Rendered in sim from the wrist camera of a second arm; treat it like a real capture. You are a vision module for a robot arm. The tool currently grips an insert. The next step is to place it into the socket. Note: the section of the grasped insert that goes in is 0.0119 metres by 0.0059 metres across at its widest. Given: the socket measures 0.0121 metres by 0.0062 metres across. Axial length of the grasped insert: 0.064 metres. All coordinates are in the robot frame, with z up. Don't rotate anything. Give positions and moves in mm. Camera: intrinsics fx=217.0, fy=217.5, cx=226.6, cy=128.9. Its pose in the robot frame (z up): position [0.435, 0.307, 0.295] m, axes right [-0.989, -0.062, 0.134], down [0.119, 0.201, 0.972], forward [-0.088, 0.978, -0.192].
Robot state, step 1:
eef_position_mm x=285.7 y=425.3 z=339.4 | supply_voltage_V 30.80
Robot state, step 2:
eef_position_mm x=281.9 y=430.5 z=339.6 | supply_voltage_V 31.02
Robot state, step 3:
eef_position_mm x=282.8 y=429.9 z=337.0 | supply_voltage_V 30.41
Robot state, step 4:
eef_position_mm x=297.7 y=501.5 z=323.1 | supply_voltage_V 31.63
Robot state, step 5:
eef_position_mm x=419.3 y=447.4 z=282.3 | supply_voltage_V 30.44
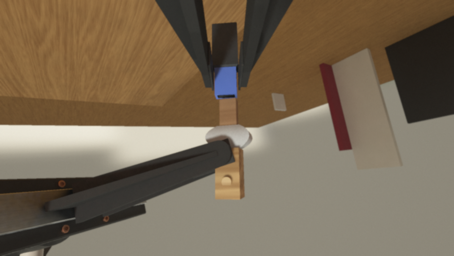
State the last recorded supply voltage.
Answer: 30.44 V
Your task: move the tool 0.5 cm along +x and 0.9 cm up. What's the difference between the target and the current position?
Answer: x=5.0 y=0.0 z=9.0
